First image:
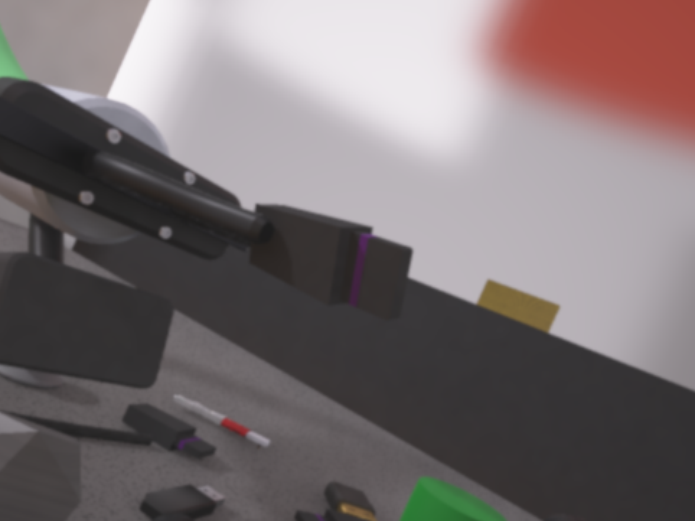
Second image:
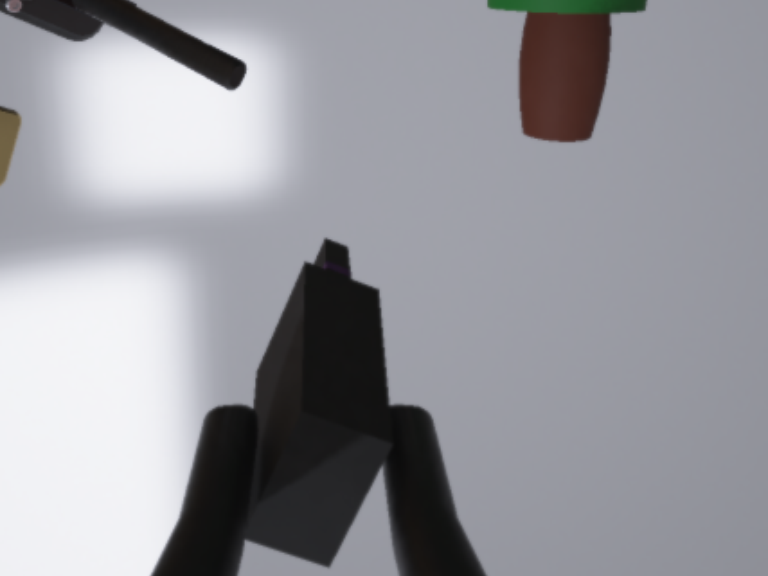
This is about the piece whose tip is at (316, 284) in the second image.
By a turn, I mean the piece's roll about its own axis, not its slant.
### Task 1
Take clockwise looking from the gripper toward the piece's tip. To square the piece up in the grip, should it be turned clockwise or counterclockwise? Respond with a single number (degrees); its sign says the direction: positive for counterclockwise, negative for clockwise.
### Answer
22
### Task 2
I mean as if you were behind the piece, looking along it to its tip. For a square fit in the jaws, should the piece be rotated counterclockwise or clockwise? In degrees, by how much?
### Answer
counterclockwise, 22 degrees
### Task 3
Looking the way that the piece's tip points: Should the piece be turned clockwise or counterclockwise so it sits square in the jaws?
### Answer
counterclockwise
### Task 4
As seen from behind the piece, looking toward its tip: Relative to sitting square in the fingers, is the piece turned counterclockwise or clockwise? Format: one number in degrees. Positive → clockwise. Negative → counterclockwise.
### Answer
22
